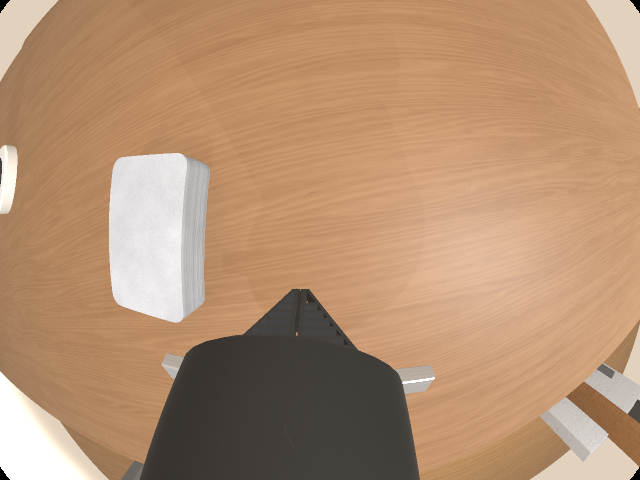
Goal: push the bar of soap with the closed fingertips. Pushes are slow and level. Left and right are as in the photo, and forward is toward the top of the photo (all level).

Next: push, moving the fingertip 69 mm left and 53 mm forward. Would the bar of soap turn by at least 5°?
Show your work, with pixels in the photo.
The push goes from (301, 294) to (166, 185).
In the photo, it goes mostly left.
The center of mass is at (154, 235).
The push's line passes above the center of mass.
Pushing left, above the center of mass, turns it counterclockwise.
Answer: Yes.

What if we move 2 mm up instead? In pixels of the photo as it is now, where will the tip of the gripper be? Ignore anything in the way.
(300, 295)

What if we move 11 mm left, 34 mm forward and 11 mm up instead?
(270, 221)

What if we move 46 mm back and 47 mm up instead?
(294, 444)
